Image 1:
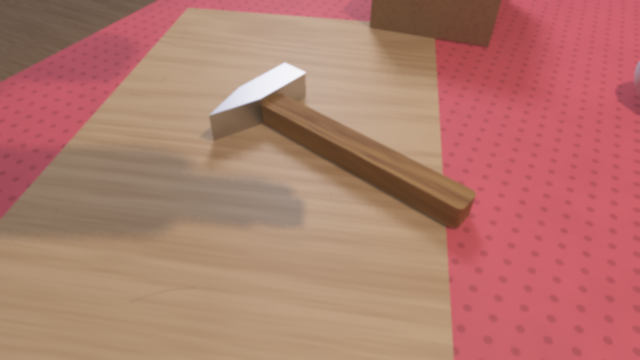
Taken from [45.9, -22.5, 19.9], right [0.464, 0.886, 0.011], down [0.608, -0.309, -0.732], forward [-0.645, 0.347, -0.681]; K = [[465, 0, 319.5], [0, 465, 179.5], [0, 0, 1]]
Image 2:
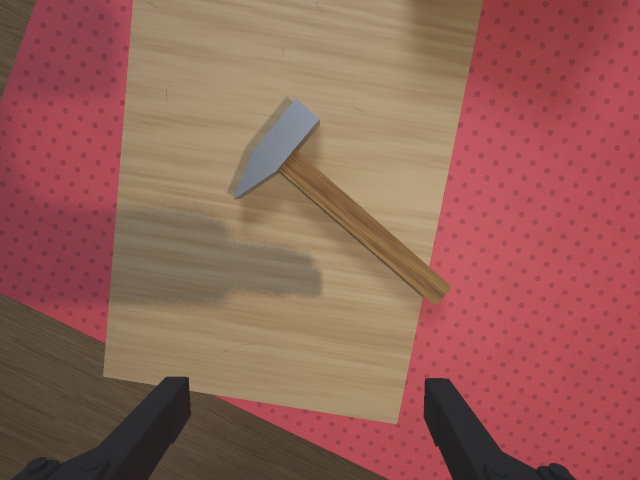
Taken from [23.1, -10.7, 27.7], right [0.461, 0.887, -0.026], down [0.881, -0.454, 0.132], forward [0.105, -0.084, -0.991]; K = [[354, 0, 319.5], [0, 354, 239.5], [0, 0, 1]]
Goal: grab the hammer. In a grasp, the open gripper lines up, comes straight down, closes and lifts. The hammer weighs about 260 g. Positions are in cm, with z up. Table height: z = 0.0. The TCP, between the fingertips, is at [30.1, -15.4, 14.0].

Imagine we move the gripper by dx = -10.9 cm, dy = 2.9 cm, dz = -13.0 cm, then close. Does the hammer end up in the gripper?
Yes.
